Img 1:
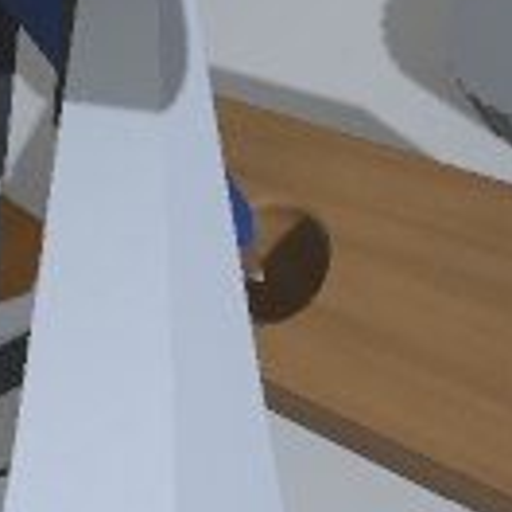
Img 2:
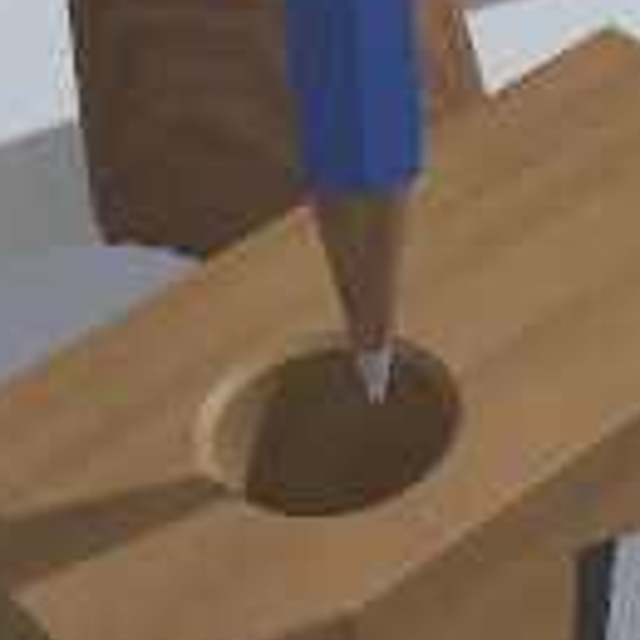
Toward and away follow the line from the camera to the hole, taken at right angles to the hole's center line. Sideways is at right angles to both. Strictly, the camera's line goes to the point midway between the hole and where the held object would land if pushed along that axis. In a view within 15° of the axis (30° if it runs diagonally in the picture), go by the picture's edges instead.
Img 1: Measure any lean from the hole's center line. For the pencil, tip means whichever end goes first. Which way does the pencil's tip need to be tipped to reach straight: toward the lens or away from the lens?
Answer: Toward the lens, by 7.4°.
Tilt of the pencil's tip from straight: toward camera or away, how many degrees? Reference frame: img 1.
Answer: Away, 7.4°
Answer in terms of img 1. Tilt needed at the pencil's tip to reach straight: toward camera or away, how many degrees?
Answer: Toward, 7.4°
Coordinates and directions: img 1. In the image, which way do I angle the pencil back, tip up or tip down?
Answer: Tip up
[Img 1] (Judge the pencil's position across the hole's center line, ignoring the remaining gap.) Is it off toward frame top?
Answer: No
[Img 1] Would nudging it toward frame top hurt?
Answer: No
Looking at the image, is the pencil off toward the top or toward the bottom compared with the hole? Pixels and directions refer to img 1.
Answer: It's off toward the bottom of the image.
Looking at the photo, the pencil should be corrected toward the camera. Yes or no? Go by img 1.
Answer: No
